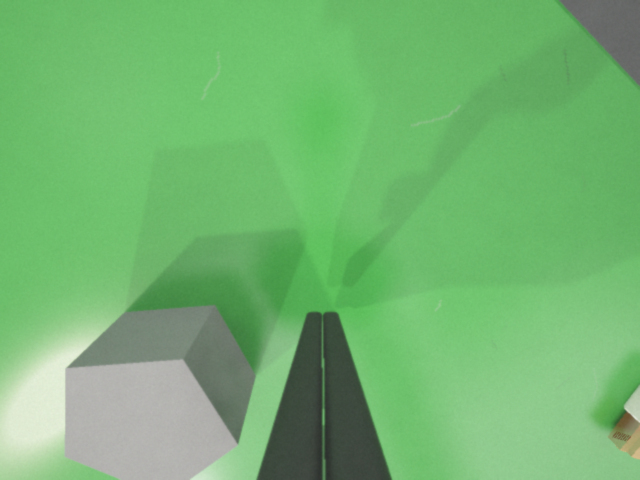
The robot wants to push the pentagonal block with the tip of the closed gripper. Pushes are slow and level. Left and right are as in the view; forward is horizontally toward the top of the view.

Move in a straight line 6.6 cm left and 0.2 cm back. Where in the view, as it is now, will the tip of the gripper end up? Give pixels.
(135, 330)

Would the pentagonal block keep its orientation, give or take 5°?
No.

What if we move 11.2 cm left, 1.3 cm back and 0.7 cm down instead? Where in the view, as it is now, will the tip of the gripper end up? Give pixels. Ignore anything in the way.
(28, 346)

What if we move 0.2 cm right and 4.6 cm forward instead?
(329, 197)

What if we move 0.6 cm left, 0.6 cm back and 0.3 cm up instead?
(306, 345)

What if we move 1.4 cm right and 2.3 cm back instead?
(359, 380)
